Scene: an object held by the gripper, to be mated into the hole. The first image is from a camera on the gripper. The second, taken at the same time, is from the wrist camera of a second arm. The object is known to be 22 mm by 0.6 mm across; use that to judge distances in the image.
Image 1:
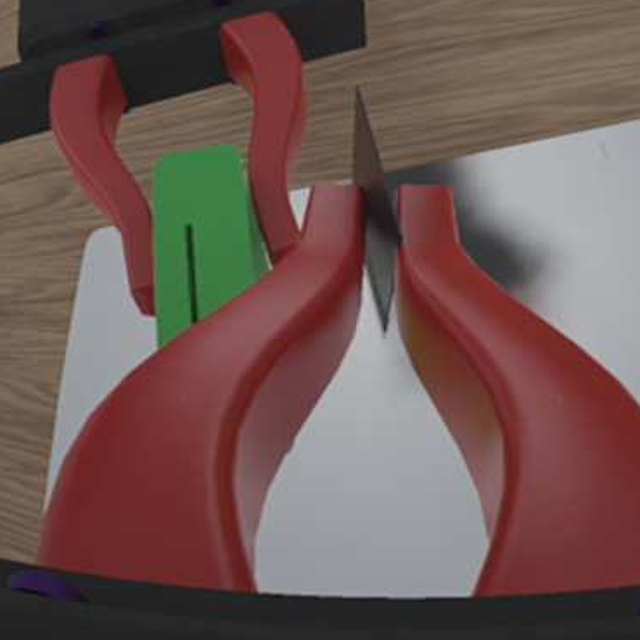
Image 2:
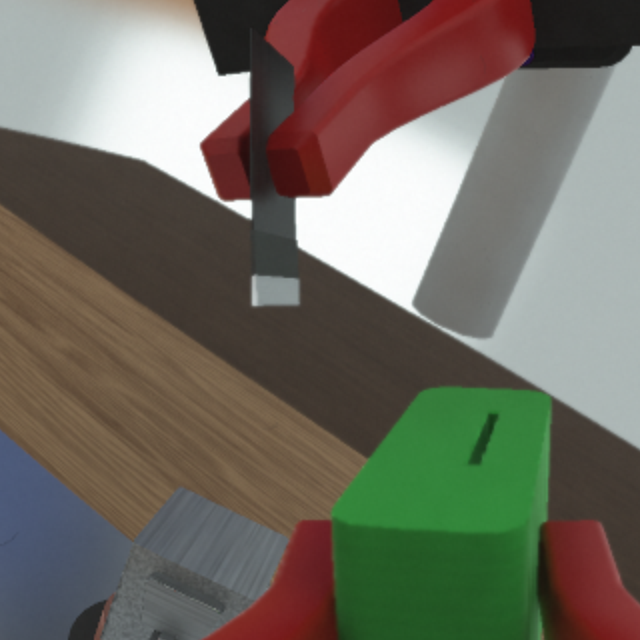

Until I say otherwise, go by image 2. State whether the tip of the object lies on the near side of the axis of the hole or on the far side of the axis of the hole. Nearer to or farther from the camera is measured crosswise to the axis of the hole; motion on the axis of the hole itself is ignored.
Far side
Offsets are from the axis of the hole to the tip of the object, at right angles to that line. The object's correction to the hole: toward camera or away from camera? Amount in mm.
Toward camera, 22.4 mm.
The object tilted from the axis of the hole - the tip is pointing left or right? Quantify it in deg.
Right, 1 degree
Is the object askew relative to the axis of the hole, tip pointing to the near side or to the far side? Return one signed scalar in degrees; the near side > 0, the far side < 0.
8
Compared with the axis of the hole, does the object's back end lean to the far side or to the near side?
Far side
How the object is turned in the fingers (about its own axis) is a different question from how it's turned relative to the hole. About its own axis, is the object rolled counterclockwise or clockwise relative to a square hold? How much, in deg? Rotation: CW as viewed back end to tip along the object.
Counterclockwise, 15 degrees
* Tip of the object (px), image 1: [366, 278]
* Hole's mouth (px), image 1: [191, 272]
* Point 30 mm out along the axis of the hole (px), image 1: [151, 175]
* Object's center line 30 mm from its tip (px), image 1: [375, 188]
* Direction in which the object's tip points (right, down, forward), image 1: [-0.07, 0.55, 0.83]
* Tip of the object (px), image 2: [277, 305]
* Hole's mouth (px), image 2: [484, 435]
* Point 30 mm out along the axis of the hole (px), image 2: [487, 189]
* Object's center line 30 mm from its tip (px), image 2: [273, 100]
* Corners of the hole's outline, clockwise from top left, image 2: [488, 411], [499, 411], [478, 464], [466, 463]
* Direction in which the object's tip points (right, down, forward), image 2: [0.02, 0.98, 0.17]
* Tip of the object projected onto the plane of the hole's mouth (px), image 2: [281, 395]
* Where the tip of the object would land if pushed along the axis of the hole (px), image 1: [369, 316]
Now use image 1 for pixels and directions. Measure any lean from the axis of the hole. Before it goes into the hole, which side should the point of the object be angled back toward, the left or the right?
It should be angled back toward the right.
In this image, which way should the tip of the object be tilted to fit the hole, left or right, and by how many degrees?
Right, 2 degrees
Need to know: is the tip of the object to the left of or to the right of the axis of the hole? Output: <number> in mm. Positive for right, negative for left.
29.7
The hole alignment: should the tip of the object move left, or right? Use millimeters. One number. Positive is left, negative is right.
29.7
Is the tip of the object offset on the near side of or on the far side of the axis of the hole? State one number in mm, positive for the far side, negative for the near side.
-18.8
